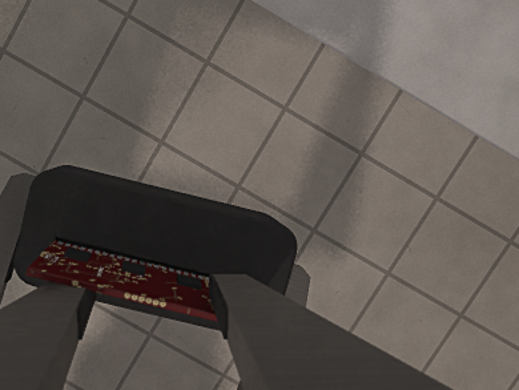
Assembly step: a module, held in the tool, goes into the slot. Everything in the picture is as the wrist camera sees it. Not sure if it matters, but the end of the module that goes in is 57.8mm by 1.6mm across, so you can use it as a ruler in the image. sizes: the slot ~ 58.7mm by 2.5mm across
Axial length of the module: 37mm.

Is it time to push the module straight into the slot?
Yes. It's lined up and straight, so guide it straight in.
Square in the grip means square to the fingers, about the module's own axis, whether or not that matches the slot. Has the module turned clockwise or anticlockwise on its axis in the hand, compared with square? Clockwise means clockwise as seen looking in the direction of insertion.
Clockwise
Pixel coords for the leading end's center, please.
(159, 268)
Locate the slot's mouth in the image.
(160, 267)
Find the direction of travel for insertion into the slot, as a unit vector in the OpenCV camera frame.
[0.00, -0.13, 0.99]
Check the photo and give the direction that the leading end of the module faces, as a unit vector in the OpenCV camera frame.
[0.01, -0.13, 0.99]
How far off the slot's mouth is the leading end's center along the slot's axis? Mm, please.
Unclear from nearly end-on: about 0 to 17 mm. A look from the side would settle it.
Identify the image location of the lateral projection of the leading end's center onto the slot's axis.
(160, 268)
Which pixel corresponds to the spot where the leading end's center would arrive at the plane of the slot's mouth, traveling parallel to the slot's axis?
(159, 266)
